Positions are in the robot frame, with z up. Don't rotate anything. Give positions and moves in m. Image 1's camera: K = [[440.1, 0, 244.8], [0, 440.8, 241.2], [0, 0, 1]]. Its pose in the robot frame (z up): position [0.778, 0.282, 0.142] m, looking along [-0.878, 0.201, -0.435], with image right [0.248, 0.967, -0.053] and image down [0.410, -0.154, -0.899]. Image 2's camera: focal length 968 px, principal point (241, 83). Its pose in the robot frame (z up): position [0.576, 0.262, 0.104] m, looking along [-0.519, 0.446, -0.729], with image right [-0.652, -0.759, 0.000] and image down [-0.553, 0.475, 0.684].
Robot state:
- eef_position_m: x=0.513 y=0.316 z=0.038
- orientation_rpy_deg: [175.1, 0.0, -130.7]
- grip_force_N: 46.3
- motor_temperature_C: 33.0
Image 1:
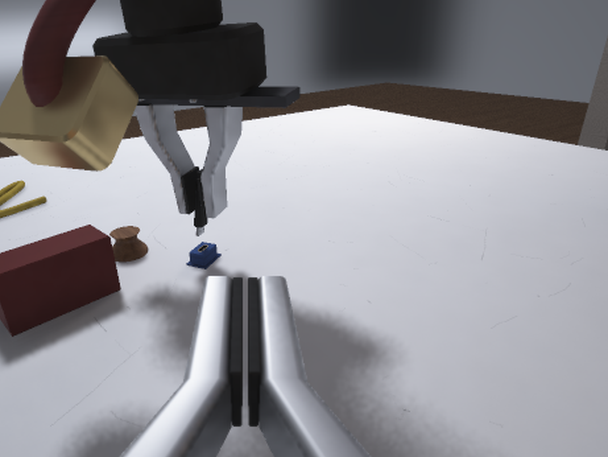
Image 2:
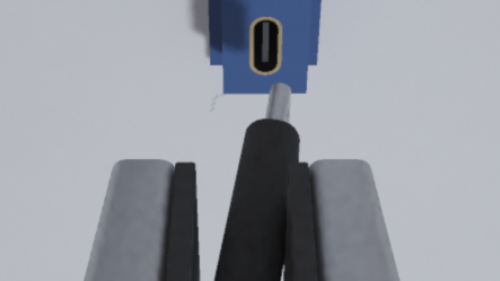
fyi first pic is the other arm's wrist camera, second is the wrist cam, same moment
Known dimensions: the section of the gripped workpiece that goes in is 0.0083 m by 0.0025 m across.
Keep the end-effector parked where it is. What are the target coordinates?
x=0.513 y=0.316 z=0.038
